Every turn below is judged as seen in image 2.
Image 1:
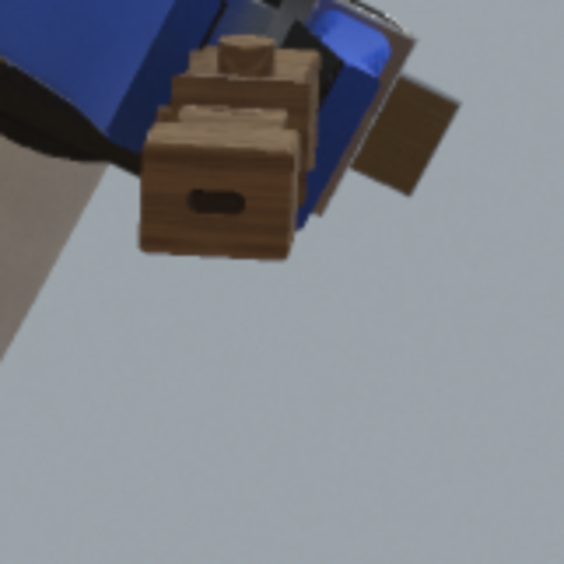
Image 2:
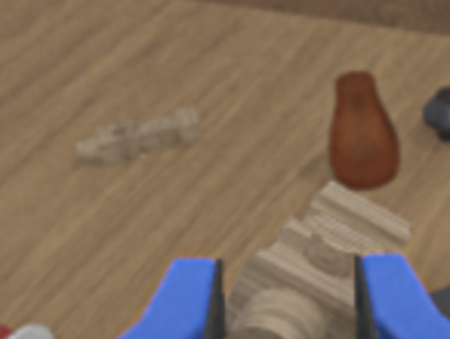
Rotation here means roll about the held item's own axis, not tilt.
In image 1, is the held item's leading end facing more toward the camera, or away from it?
Toward
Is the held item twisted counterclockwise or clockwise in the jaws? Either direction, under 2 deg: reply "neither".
Clockwise
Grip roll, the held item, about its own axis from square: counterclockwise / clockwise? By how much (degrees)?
Clockwise, 27 deg
